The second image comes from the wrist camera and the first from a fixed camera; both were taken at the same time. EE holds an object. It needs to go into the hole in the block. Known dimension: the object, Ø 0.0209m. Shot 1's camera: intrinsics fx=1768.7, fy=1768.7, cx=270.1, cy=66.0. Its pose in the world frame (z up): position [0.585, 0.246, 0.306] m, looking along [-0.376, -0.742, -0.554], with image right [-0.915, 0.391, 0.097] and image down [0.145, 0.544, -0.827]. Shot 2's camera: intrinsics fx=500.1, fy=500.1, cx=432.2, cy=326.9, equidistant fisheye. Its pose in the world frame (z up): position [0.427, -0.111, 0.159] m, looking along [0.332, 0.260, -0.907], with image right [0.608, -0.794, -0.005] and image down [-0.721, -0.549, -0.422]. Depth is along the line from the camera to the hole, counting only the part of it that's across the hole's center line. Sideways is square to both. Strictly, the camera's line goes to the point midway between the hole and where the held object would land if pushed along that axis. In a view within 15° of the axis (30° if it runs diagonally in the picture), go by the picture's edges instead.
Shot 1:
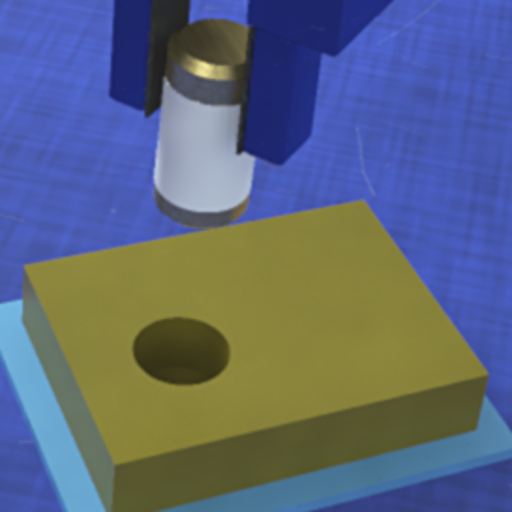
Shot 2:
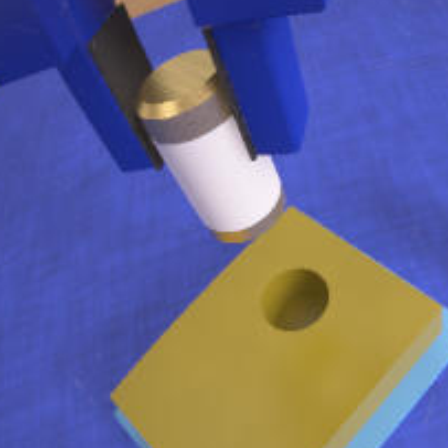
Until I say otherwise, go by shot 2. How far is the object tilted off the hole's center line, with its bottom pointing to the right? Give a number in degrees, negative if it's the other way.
1
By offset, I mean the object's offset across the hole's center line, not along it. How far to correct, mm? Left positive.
-0.9 mm
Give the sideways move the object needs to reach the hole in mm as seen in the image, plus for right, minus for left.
+0.9 mm
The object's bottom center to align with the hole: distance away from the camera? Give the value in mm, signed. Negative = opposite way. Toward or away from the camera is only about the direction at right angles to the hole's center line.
-0.9
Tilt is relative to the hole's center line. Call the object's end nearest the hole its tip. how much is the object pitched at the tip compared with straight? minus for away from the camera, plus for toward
+2°
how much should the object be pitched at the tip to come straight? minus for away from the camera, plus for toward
-2°
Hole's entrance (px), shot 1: (181, 350)
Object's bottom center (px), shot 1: (199, 203)
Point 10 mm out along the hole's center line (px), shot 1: (184, 318)
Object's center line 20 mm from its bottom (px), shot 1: (208, 131)
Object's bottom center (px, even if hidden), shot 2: (247, 213)
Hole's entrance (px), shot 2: (294, 298)
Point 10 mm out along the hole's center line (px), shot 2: (286, 283)
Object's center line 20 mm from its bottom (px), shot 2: (219, 157)
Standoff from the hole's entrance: 44.3 mm
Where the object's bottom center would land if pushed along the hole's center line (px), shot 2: (291, 298)
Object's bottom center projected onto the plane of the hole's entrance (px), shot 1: (185, 353)
